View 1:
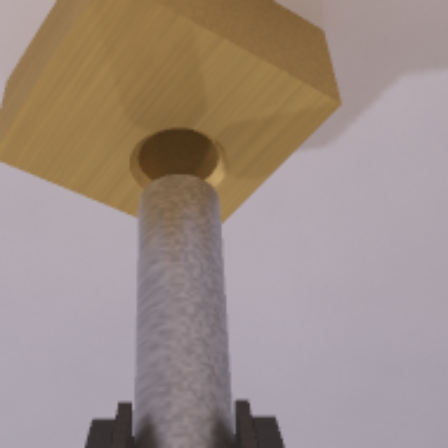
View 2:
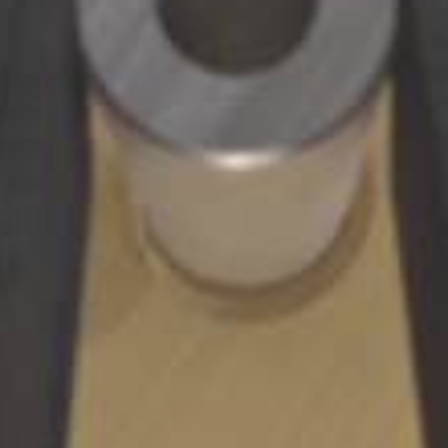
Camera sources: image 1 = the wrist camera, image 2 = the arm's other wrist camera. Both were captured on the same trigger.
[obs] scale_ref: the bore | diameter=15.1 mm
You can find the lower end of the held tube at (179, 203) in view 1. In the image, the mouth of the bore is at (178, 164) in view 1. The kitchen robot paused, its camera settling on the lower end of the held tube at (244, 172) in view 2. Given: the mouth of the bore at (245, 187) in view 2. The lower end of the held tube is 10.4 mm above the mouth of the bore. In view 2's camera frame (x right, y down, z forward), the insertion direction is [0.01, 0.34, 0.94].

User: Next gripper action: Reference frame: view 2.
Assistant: It's lined up and straight, so guide it straight in.
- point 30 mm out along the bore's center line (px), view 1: (180, 291)
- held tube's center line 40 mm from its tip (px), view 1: (183, 398)
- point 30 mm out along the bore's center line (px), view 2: (243, 125)
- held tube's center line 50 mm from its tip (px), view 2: (238, 43)
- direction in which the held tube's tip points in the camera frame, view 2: [0.01, 0.34, 0.94]
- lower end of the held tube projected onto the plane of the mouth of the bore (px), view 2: (245, 191)
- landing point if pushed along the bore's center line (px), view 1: (178, 163)
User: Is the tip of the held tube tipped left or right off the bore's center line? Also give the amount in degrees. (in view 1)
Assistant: 0 deg
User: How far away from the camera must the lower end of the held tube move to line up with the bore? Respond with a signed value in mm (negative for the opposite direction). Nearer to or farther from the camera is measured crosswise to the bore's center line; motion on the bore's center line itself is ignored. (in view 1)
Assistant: 0
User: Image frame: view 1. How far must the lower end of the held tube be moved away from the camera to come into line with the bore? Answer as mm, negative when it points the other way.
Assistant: 0
